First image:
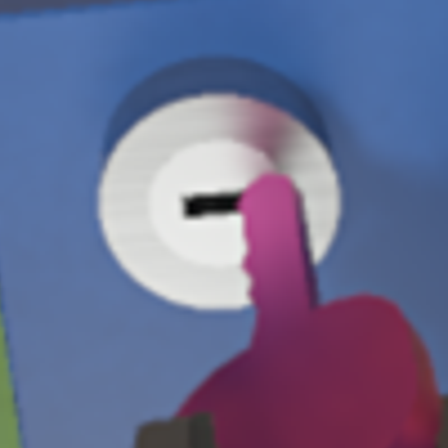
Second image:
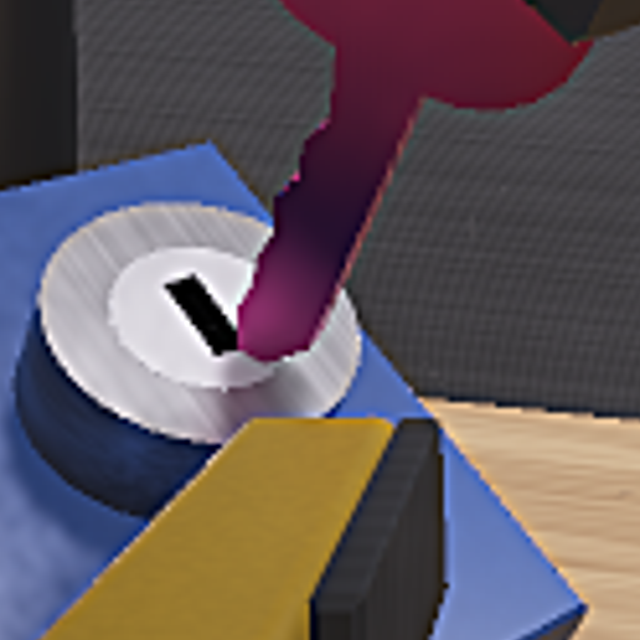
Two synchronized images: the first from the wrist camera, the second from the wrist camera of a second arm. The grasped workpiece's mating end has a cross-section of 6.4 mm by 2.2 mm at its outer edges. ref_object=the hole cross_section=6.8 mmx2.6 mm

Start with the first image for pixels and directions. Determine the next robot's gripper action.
Twist the grasped workpiece 28.0° clockwise, as seen from its tail end. Move the grasped workpiece 4 mm left and 2 mm to the far side. Then push it straight in.
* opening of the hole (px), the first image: (219, 203)
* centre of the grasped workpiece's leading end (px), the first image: (263, 186)
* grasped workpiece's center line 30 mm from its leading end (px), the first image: (288, 388)
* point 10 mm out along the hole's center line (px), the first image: (223, 265)
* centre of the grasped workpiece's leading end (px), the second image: (259, 347)
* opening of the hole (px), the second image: (205, 315)
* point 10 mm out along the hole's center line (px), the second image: (246, 205)
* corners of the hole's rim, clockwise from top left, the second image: (162, 284), (195, 275), (249, 346), (216, 357)
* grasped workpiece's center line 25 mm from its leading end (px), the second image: (383, 53)
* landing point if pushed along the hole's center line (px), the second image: (257, 352)
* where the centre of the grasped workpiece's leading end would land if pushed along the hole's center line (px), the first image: (263, 184)
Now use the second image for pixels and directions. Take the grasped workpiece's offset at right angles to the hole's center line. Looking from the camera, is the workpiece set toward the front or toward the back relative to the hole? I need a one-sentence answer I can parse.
It is set toward the front.
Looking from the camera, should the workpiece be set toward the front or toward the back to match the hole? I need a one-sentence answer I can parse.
It should be set toward the back.
